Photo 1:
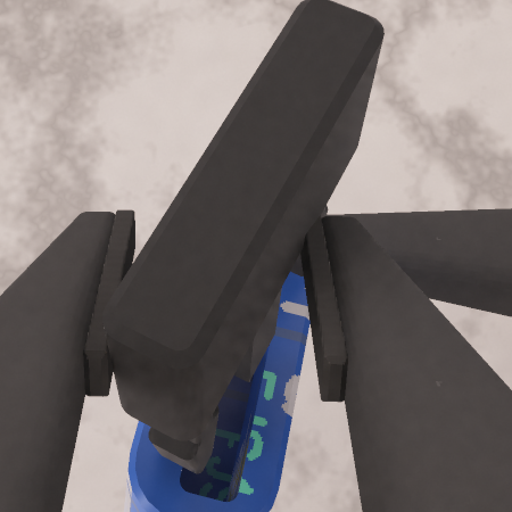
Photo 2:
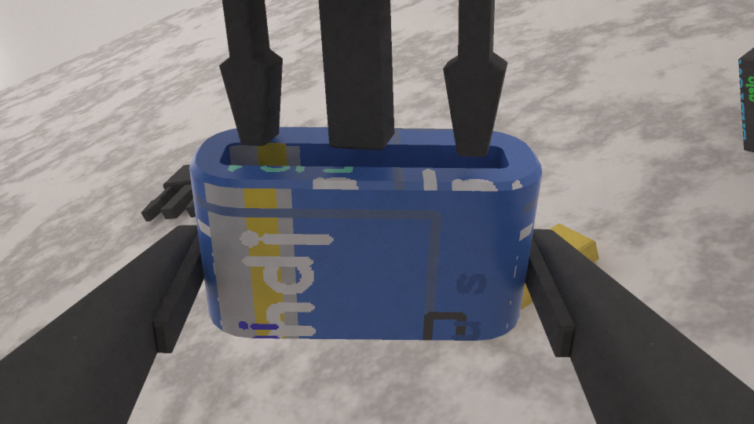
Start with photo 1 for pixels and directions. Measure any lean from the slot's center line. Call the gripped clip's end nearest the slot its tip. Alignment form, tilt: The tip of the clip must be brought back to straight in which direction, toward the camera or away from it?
The tip must be brought back 4° toward the camera.
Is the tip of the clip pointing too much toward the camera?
No
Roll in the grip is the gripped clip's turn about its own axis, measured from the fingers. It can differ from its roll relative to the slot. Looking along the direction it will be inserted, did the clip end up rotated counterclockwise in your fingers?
No
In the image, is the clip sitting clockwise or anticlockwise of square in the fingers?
clockwise
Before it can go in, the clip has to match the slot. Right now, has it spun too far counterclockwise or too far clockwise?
clockwise
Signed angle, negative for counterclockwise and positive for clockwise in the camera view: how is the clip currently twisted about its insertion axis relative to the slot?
15°
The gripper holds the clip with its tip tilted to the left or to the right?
The tip is tilted to the right.
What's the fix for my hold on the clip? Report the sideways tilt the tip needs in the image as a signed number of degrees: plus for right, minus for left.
-5°
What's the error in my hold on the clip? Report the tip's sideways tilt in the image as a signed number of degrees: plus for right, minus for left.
5°
